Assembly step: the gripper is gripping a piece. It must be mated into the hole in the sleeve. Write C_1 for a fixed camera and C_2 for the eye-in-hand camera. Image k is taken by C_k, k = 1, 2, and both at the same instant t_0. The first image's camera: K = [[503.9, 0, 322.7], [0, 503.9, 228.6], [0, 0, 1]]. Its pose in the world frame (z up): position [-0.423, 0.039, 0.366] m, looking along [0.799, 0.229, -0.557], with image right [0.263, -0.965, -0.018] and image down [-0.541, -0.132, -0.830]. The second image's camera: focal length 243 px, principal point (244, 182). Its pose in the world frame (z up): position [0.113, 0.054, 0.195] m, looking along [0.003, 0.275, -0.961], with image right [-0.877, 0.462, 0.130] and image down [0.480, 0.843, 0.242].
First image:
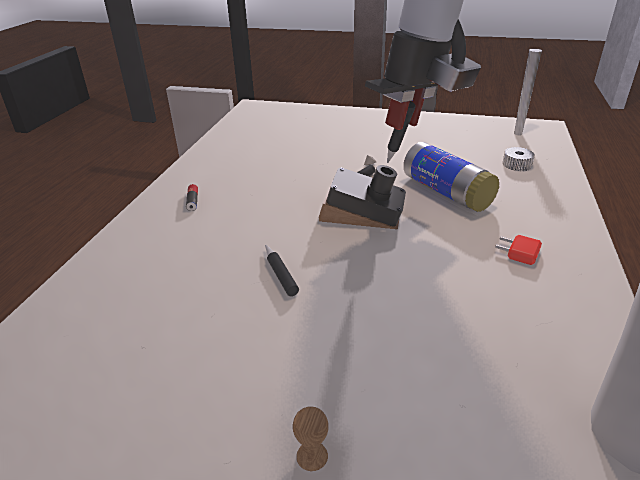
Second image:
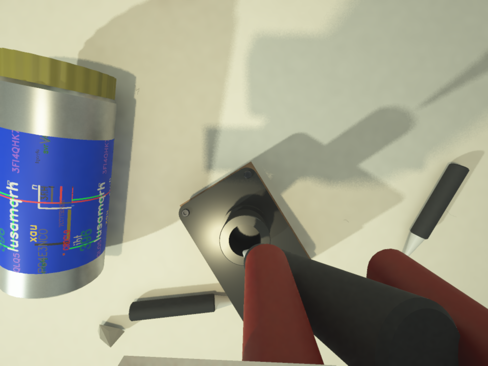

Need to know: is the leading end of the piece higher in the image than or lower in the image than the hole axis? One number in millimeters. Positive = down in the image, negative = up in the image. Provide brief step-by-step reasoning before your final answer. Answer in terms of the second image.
Leading end at (244, 252), hole at (244, 240)
Gap along the axis ≈ 10.3 mm
Pushed straight in, it lands at (245, 246)
Its miss has a component of 6.1 px down in the image
Scale that way ≈ 1.91 px/mm
Offset = 6.1 / 1.91 = 3.2 mm
Final answer: 3.2

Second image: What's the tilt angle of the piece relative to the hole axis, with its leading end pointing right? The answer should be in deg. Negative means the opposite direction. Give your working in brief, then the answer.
Leading end at (244, 252)
50 mm back along its center line: (289, 278)
If it were straight, that would be at (242, 306)
The difference has a component of 46.9 px right
At about 3.59 px/mm, that's 46.9 / 3.59 = 13.1 mm
Its tail end leans asin(13.1 / 50) = 15° that way, so its leading end points left
Final answer: -15

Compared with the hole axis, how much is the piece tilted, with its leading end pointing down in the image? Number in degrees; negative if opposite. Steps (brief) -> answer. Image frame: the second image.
Leading end at (244, 252)
50 mm back along its center line: (289, 278)
If it were straight, that would be at (242, 306)
The difference has a component of 24.4 px up in the image
At about 3.58 px/mm, that's 24.4 / 3.58 = 6.8 mm
Its tail end leans asin(6.8 / 50) = 8° that way, so its leading end points down in the image
Final answer: 8
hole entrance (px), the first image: (386, 170)
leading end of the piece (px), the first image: (387, 162)
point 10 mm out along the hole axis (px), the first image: (389, 163)
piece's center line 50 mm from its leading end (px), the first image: (399, 132)
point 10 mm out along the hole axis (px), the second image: (244, 245)
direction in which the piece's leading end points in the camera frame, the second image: [-0.25, 0.13, 0.96]
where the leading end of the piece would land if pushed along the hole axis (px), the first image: (384, 169)

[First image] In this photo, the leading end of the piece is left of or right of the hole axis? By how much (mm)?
left, 2.9 mm

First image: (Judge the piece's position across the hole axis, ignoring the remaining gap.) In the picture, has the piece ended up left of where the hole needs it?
Yes
